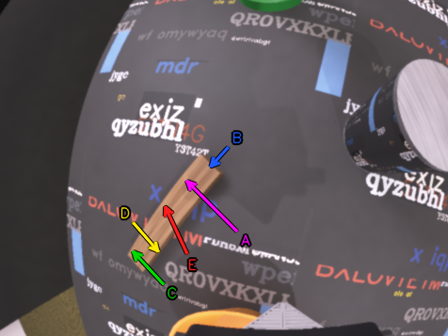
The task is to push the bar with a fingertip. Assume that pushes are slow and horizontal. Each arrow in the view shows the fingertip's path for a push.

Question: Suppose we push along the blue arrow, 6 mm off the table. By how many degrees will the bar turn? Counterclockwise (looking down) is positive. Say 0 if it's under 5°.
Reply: 0
